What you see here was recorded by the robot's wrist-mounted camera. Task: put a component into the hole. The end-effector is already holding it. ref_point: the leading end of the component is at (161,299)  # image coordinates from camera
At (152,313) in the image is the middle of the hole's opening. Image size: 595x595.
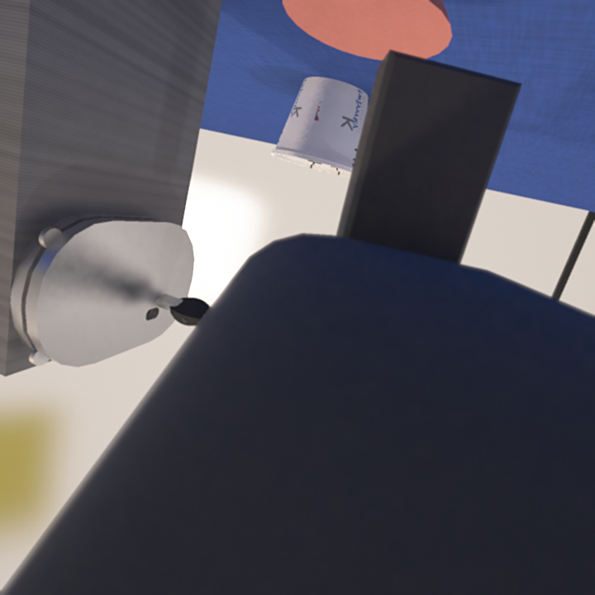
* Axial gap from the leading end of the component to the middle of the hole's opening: 0 mm
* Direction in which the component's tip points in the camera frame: [-0.91, -0.31, 0.26]
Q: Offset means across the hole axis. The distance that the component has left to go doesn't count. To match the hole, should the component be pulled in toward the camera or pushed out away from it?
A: Pulled in
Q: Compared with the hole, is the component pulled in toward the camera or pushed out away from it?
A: Pushed out
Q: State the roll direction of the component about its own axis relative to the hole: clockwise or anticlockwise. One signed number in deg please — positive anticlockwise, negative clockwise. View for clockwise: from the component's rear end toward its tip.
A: 22
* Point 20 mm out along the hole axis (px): (203,334)
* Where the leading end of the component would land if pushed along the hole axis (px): (160,299)
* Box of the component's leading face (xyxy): [155, 293, 166, 306]
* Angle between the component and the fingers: 70°
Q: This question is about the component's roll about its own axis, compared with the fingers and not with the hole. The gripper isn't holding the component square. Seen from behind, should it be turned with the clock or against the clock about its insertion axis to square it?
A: It should be turned with the clock.
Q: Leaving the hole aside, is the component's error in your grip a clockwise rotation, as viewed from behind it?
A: No
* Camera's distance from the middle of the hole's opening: 13.8 cm
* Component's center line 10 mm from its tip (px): (186,309)
